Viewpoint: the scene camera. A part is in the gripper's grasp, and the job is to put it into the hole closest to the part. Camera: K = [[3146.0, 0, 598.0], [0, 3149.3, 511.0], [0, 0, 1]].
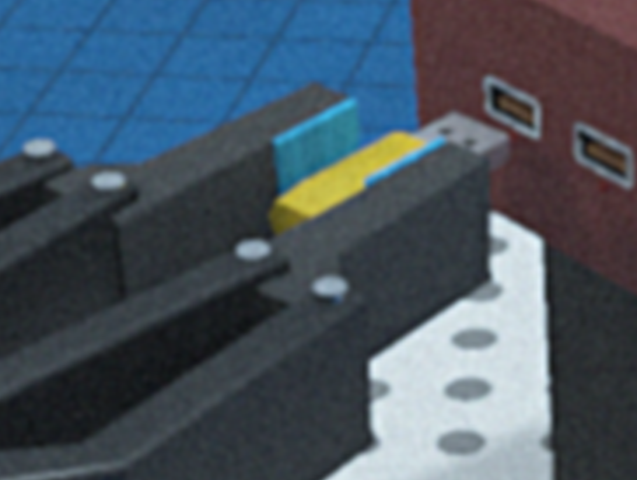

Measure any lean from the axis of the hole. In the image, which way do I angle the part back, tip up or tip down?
Tip down
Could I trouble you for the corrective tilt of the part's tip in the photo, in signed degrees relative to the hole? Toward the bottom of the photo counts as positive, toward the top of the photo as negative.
+7°
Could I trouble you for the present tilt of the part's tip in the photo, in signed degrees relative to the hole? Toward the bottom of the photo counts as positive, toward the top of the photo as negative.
-7°
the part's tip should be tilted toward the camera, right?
yes
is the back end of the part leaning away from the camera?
no
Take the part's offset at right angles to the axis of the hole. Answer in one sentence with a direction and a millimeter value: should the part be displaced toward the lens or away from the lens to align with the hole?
It should be displaced 3.9 mm away from the lens.
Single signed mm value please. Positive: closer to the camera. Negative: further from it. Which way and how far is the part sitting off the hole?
3.9
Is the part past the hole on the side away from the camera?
No
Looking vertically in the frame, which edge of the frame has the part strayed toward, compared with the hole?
The bottom edge
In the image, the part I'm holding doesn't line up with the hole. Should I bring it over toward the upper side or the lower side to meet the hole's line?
upper
